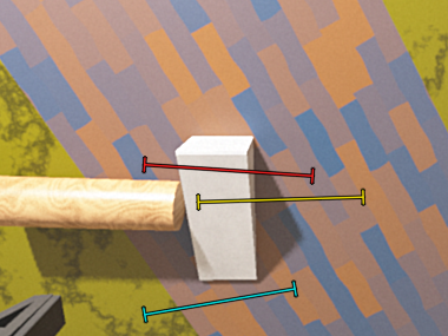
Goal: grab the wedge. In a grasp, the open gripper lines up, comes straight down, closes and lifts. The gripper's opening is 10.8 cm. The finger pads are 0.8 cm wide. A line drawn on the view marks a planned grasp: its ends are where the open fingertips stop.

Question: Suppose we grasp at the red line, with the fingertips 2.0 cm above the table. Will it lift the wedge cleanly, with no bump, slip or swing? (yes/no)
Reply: yes
